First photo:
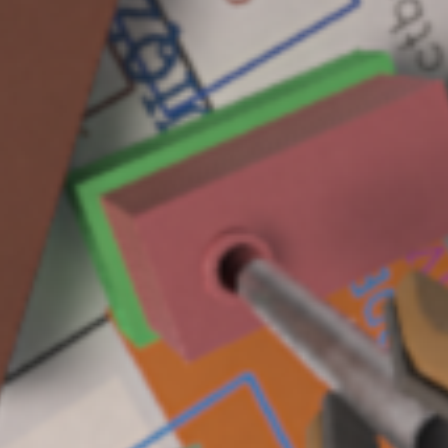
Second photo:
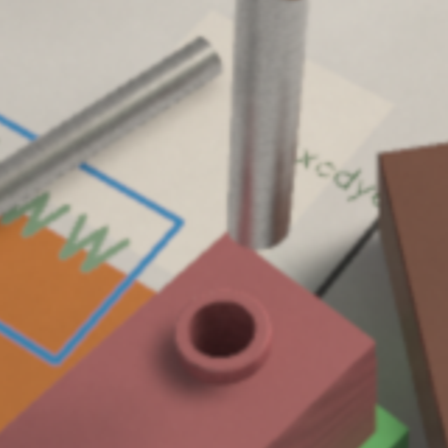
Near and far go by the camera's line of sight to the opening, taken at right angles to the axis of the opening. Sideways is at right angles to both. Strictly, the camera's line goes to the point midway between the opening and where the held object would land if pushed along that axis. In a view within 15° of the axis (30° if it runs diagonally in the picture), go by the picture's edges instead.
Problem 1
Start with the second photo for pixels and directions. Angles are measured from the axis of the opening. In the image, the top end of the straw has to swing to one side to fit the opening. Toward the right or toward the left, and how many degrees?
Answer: Toward the left, 6°
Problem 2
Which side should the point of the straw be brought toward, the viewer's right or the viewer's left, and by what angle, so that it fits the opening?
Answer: The viewer's right, 6°
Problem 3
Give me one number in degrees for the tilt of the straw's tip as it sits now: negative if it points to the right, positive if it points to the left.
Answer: +6°
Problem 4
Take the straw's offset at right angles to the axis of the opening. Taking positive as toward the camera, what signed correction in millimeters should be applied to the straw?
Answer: -2 mm
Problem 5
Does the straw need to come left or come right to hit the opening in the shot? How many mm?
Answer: Left, 8 mm
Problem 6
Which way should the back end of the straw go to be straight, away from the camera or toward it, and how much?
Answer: Toward the camera, 2 degrees.
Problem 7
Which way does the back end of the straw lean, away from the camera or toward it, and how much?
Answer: Away from the camera, 2 degrees.
